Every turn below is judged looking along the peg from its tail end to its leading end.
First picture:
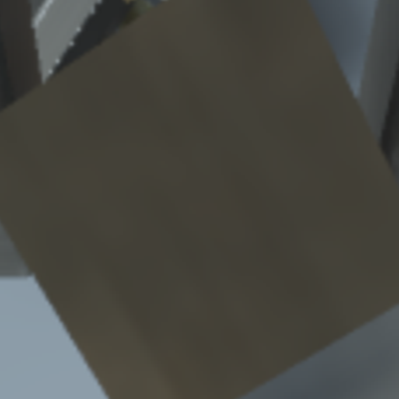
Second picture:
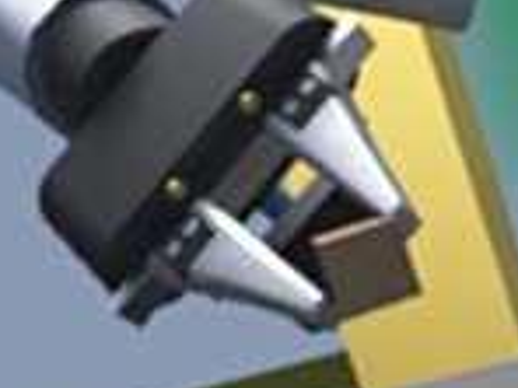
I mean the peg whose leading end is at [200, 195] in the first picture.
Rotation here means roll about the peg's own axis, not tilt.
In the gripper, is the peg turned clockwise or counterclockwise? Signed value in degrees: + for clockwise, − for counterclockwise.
-31.6
